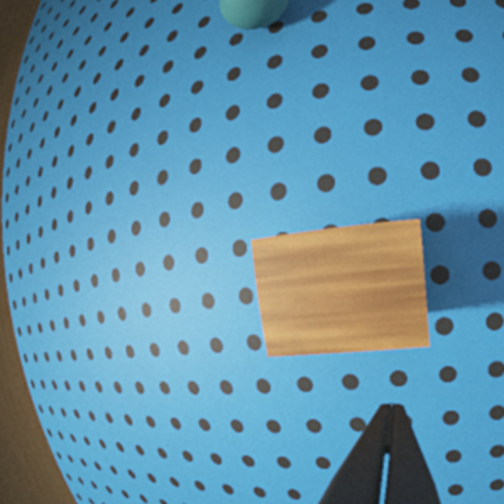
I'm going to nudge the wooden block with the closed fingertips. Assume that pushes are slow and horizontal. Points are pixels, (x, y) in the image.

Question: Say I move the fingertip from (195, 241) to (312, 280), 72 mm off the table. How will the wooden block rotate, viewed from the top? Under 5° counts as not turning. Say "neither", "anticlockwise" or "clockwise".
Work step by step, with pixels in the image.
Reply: In the image, it goes mostly right.
The center of mass is at (353, 282). Projected to the push's height, it's at (340, 289).
The push's line passes through the center of mass.
Pushing right, through the center of mass, slides it with almost no turn.
Answer: neither
